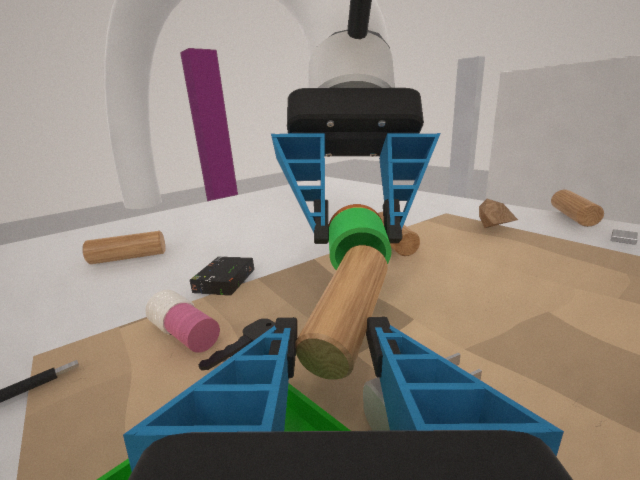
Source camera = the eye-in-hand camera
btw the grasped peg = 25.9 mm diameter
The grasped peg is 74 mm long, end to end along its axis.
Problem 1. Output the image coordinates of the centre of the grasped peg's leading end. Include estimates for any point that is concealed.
[365, 263]
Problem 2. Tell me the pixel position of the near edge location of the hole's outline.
[355, 233]
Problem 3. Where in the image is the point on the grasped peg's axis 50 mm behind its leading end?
[339, 320]
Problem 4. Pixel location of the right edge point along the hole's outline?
[385, 249]
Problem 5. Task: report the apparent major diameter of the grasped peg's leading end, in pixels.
39 px
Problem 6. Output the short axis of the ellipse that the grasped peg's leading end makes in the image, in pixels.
31 px
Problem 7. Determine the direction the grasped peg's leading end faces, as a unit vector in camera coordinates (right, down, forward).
[0.35, -0.48, 0.81]
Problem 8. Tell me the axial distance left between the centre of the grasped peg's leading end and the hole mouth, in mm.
7.8 mm
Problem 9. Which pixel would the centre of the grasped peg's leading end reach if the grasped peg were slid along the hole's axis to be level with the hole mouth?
[364, 256]
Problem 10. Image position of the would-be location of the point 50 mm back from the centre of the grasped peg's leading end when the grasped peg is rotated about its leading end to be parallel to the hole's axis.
[379, 326]
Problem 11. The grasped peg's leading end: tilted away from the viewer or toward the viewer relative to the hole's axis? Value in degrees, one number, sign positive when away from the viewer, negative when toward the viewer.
6
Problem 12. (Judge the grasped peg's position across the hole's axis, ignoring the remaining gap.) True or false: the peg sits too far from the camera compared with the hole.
True
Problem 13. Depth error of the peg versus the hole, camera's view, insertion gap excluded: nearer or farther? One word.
farther
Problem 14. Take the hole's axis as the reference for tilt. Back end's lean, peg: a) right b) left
b
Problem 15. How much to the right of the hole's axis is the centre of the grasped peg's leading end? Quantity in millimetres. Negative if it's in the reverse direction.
2.1
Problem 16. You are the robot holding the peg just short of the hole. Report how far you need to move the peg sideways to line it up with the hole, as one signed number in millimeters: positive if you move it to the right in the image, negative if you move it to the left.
-2.1 mm
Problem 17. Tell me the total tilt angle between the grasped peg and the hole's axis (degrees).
21 degrees
